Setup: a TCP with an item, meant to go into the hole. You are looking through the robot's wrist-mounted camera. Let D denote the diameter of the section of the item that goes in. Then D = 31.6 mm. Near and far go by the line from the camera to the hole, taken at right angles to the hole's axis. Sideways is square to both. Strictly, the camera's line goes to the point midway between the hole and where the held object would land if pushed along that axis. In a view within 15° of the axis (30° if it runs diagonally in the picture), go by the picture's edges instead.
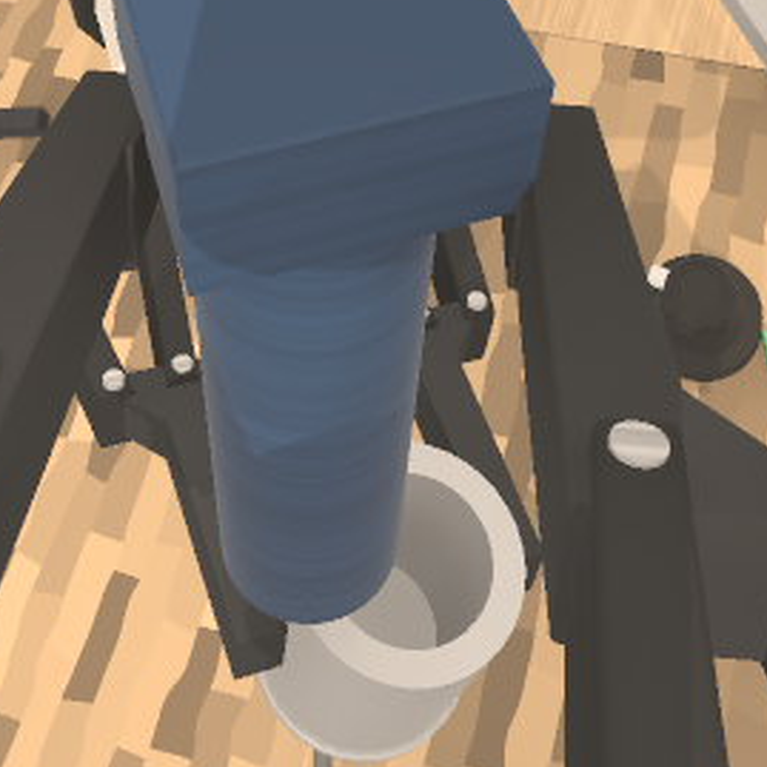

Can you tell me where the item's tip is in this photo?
(310, 532)
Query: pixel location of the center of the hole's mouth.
(409, 557)
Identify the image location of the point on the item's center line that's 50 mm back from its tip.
(311, 389)
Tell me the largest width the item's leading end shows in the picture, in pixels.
178 px
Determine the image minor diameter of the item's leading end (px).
174 px
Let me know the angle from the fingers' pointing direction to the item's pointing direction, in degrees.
69°
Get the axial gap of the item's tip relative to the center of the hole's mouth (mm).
9 mm
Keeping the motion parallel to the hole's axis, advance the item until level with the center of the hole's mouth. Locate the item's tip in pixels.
(302, 549)
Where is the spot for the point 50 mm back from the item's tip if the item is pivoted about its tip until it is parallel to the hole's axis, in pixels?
(358, 414)
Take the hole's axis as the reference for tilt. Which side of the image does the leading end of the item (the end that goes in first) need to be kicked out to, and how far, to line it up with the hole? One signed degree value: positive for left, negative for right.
9°
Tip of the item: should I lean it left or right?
Left.
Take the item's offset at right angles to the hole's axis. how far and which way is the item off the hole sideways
18 mm left
